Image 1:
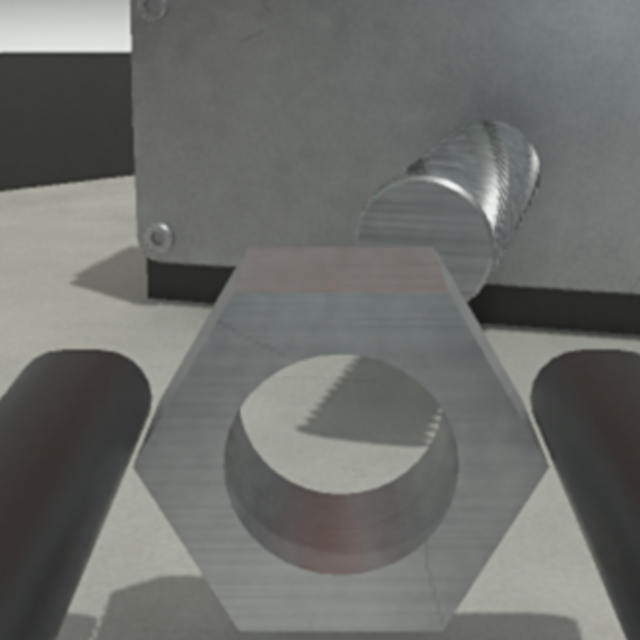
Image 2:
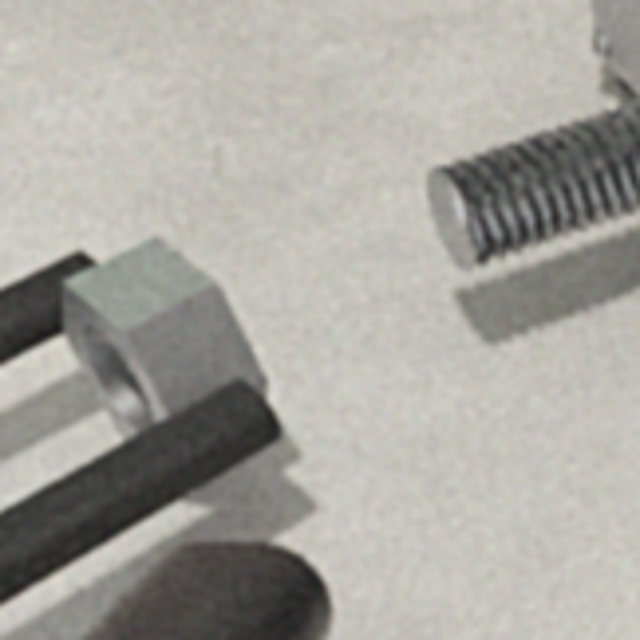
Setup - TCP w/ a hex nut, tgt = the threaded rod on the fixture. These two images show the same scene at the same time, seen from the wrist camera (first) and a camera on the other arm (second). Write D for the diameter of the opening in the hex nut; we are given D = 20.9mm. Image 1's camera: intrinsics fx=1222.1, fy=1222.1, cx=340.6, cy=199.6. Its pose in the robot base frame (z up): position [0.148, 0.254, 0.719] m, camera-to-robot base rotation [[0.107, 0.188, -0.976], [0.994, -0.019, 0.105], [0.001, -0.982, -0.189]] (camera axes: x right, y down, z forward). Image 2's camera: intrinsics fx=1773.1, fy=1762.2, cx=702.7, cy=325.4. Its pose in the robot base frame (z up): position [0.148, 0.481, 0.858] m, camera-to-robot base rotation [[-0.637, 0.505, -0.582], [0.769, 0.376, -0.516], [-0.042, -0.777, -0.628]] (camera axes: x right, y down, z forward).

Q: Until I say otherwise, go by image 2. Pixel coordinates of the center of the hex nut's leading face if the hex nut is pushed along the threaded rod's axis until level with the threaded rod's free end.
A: [451, 250]
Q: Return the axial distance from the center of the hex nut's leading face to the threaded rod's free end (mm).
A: 43.6 mm
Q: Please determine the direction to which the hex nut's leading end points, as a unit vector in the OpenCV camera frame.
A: [0.72, -0.47, 0.52]
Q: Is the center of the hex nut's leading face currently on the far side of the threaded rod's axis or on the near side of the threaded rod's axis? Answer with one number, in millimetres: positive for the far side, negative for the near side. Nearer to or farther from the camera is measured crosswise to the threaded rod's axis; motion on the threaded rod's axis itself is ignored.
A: 3.7
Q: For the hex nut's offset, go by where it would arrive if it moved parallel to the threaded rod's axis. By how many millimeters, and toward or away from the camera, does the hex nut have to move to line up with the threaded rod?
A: 3.7 mm toward the camera.
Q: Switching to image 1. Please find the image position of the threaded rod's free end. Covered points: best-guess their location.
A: [423, 246]
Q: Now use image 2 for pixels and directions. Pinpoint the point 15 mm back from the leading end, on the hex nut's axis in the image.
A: [130, 377]
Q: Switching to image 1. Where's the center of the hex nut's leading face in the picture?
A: [341, 398]
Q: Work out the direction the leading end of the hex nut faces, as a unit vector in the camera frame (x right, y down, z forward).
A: [0.00, -0.20, 0.98]
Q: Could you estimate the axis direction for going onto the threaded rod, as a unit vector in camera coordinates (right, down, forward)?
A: [0.25, -0.18, 0.95]
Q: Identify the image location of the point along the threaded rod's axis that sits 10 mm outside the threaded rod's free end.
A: [408, 263]
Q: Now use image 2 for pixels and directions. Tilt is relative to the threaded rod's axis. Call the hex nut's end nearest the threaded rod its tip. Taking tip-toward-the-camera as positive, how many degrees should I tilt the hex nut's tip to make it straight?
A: 11.7 degrees
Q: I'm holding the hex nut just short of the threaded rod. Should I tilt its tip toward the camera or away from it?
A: Toward the camera.
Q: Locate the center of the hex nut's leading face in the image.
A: [209, 334]
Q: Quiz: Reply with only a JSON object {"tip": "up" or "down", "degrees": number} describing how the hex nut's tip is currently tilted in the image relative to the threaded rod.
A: {"tip": "up", "degrees": 9.1}
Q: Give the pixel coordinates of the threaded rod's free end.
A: [446, 221]
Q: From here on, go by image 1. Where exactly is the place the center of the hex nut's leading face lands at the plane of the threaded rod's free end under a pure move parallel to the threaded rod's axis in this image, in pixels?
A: [422, 290]
